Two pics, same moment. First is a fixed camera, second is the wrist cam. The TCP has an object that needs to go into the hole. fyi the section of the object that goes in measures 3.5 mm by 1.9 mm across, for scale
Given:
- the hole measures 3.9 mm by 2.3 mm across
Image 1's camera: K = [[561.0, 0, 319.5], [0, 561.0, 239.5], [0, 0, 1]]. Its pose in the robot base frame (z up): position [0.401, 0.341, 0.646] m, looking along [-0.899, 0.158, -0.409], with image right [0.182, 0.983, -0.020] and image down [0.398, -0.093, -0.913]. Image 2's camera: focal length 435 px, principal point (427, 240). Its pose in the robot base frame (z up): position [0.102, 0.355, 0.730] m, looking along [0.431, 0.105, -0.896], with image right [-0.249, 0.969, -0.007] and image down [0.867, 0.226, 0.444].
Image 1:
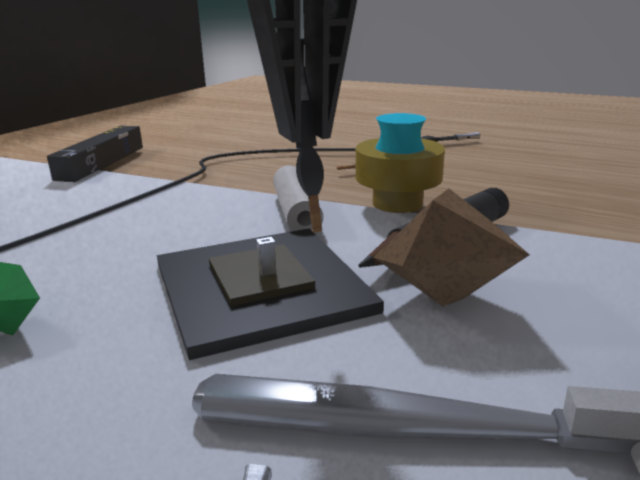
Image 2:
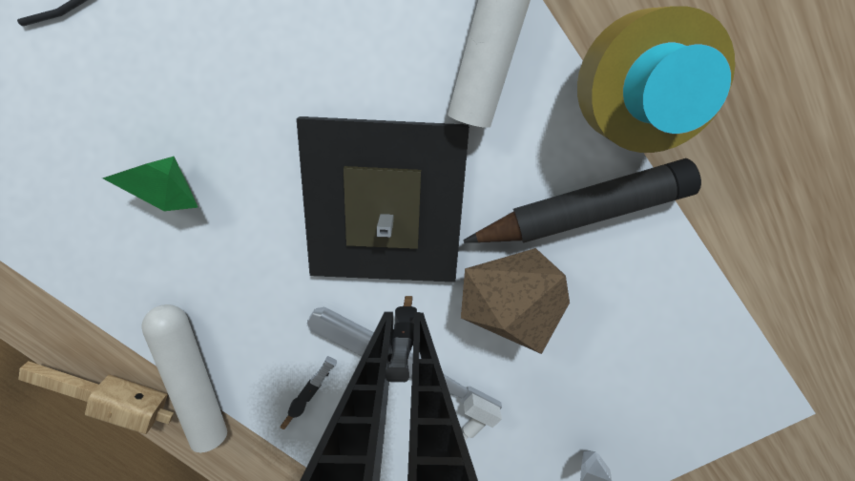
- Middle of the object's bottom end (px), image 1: (317, 231)
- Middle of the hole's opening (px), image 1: (265, 240)
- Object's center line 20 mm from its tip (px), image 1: (310, 178)
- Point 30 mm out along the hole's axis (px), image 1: (261, 170)
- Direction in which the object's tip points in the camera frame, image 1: [0.12, 0.97, 0.20]
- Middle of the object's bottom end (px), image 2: (408, 297)
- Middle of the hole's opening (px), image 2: (383, 231)
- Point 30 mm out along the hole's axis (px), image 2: (376, 264)
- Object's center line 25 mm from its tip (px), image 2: (405, 319)
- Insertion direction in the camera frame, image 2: [0.01, -0.44, 0.90]
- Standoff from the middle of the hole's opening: 12 mm
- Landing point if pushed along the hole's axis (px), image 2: (409, 283)
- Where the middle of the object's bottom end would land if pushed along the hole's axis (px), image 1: (318, 261)
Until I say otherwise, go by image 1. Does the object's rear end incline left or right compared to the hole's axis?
Left
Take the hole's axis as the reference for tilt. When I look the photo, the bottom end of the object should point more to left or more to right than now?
left
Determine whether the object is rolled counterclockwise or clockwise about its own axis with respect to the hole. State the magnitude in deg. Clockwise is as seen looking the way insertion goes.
Can't tell exactly from this view: somewhere between 26.0° clockwise and 8.0° counterclockwise. I'd look again from closer, or from another side.
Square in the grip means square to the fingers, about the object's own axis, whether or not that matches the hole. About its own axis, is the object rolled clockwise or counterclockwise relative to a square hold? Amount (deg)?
Can't tell exactly from this view: somewhere between 7.0° clockwise and 26.0° counterclockwise. A closer look or another angle would help.
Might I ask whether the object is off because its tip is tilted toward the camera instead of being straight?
Yes
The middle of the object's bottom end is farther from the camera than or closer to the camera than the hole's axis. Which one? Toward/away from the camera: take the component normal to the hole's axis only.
Closer
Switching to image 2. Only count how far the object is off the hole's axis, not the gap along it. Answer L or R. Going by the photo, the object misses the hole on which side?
R
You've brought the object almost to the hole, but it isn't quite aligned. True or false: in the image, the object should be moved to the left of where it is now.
True
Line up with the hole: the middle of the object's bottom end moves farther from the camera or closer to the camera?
Closer
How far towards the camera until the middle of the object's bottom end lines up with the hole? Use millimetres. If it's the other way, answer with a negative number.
25
